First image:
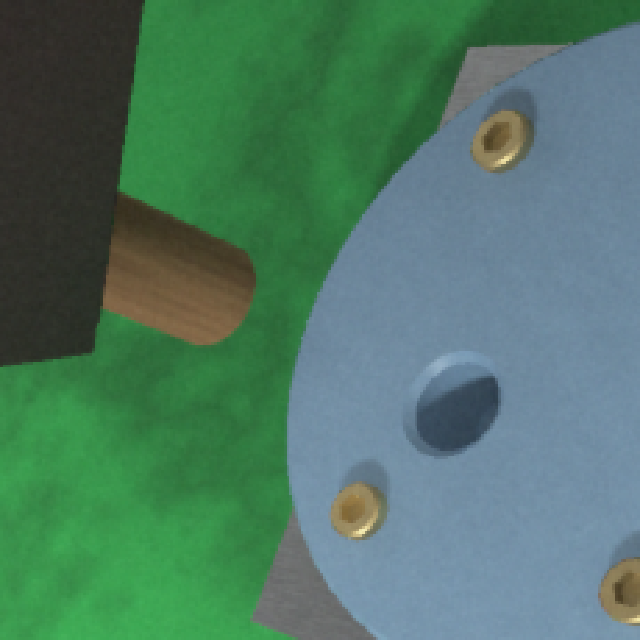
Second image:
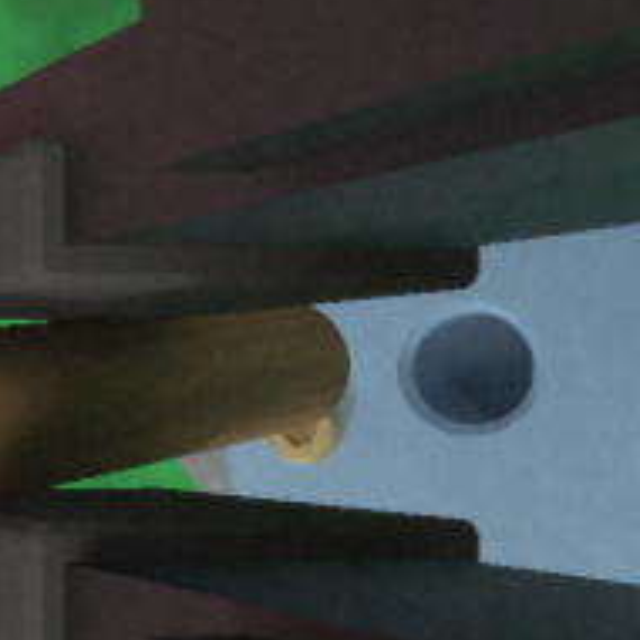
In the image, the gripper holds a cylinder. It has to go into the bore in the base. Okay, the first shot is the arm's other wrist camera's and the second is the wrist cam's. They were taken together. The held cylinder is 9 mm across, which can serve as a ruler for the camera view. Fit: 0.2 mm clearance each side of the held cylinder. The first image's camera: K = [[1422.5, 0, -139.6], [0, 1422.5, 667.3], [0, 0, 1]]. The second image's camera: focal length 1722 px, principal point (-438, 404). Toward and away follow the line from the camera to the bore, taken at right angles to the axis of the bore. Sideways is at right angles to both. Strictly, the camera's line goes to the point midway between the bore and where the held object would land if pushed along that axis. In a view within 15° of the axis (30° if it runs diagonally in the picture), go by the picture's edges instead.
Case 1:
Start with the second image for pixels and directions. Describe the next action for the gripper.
Tilt the cylinder's rear end 2.6 degrees up in the image, pivoting on its tip. Shift the cylinder 1.1 mm down in the image and 1.1 mm toward the camera. Then push it straight in.
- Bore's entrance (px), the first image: (451, 404)
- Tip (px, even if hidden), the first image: (220, 298)
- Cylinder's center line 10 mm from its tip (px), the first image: (145, 265)
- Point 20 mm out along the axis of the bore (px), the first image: (333, 347)
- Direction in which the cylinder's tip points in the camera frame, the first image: [0.79, 0.12, 0.60]
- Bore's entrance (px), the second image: (468, 368)
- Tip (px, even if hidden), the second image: (287, 364)
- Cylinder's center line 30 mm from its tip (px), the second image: (73, 399)
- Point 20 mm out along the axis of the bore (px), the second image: (381, 374)
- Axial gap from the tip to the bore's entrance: 34.7 mm
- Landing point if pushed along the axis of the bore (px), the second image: (453, 356)
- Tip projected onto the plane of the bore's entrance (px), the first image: (438, 403)
